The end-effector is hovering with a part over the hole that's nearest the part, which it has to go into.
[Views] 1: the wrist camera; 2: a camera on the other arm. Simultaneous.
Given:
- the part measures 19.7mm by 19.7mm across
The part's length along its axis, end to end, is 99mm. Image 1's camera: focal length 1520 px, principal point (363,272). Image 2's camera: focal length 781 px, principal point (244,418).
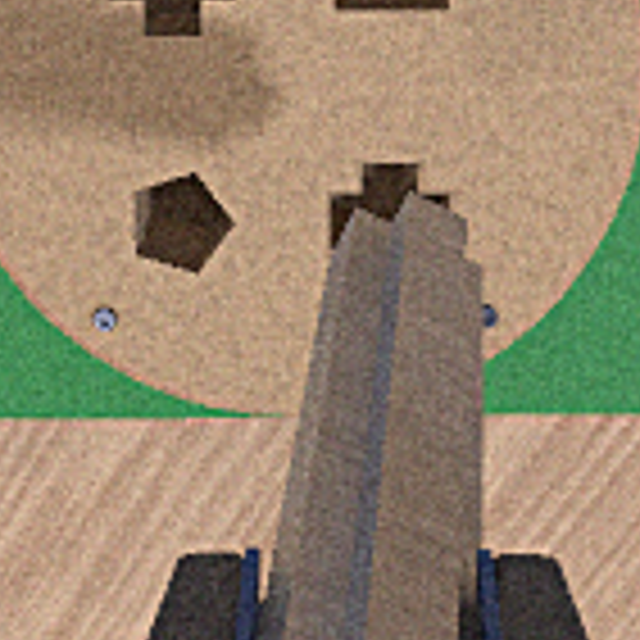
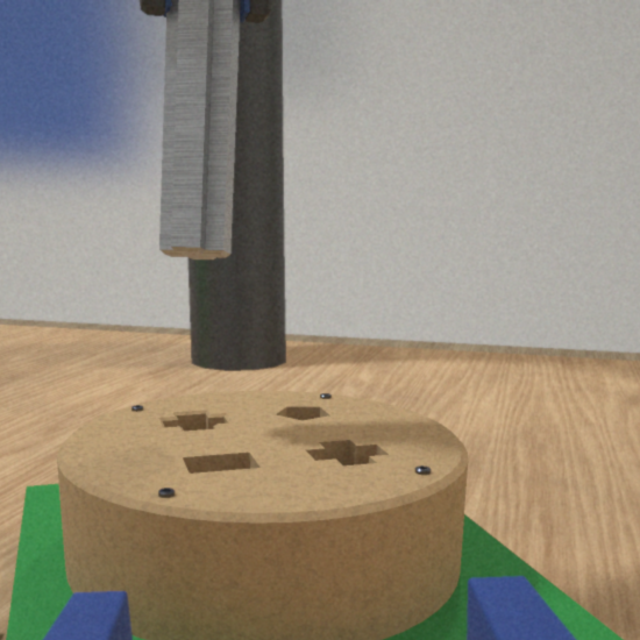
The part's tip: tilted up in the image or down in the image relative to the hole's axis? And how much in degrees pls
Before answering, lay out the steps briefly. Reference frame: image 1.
Tip at (406,257)
50 mm back along its center line: (387,462)
If it were straight, that would be at (429,388)
The difference has a component of 77.6 px down in the image
At about 8.37 px/mm, that's 77.6 / 8.37 = 9.3 mm
Its rear end leans asin(9.3 / 50) = 11° that way, so its tip points up in the image
So: up, 11 deg

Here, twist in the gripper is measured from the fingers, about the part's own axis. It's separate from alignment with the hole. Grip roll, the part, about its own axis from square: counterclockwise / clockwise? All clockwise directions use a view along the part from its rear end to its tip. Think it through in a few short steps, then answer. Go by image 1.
Across its tip, its midline runs from (351,232) to (462,283)
Square in the fingers, that would run from (345,255) to (468,260)
So it's rolled about 25° clockwise
So: clockwise

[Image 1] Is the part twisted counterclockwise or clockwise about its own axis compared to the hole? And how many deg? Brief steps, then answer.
Across its tip, its midline runs from (351,232) to (462,283)
Matched to the hole, that would run from (345,256) to (468,259)
So it's rolled about 26° clockwise
So: clockwise, 26 deg

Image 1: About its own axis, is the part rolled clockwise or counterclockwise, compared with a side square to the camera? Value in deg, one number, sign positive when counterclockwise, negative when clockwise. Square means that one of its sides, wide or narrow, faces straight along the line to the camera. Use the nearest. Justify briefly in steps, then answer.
Across its tip, its midline runs from (351,232) to (462,283)
Square to the camera, that would run from (345,252) to (468,263)
So it's rolled about 21° clockwise
So: -21

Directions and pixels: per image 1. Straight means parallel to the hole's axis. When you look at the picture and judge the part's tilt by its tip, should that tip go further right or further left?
The tip should go further left.

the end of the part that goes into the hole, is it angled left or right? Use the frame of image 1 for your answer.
right

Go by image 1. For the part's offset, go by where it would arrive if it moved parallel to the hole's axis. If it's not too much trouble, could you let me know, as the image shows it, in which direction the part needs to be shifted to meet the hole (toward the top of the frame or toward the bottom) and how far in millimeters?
Toward the bottom of the frame, 9.7 mm

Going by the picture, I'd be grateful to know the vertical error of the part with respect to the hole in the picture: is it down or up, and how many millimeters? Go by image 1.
Up, 9.7 mm

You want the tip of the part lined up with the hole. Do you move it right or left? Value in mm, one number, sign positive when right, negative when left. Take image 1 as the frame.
-0.3
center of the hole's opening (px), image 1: (389,222)
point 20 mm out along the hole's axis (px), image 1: (394,254)
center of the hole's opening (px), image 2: (195,420)
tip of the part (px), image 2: (195,255)
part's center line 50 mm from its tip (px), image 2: (201,84)
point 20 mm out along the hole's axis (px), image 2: (194,360)
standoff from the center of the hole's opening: 54.1 mm
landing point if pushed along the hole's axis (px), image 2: (199,428)
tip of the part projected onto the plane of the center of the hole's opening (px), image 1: (391,169)
